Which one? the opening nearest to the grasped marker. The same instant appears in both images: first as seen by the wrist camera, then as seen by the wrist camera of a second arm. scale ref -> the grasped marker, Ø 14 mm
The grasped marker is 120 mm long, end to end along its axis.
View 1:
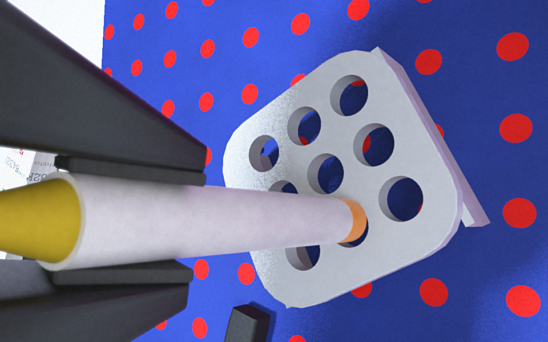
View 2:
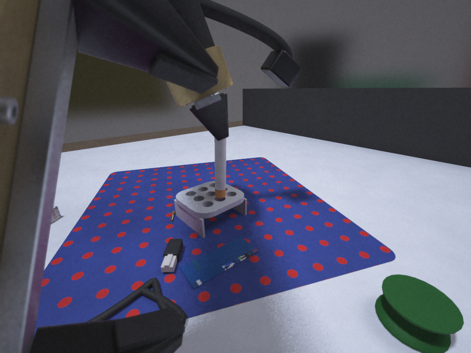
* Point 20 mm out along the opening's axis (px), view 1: (318, 226)
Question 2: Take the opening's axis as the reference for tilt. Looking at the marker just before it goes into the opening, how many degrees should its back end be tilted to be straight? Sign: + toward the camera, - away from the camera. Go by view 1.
-2.3°
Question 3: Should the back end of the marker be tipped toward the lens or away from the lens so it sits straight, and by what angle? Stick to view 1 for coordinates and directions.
Away from the lens, 2.3°
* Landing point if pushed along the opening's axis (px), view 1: (350, 220)
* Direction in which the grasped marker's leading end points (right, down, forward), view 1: [0.54, 0.09, 0.84]
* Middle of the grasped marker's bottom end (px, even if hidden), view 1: (347, 220)
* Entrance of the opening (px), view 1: (348, 225)
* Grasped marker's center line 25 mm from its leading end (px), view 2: (220, 178)
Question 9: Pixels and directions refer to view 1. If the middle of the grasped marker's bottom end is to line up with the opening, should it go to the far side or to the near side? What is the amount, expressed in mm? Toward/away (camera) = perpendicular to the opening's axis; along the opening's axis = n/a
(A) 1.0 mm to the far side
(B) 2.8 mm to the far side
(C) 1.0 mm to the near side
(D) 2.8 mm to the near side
A
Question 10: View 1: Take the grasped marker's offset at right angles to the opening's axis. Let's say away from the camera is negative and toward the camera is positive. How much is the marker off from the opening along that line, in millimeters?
+1.0 mm
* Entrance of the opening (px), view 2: (220, 198)
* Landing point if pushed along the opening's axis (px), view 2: (220, 197)
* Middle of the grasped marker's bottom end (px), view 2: (220, 196)
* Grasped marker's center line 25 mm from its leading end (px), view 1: (311, 220)
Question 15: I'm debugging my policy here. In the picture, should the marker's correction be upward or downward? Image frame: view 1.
Downward
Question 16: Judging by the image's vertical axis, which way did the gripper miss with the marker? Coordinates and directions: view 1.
Up
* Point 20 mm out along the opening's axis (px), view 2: (219, 184)
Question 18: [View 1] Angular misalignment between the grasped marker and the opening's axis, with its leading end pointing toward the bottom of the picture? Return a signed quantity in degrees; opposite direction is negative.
-0.3
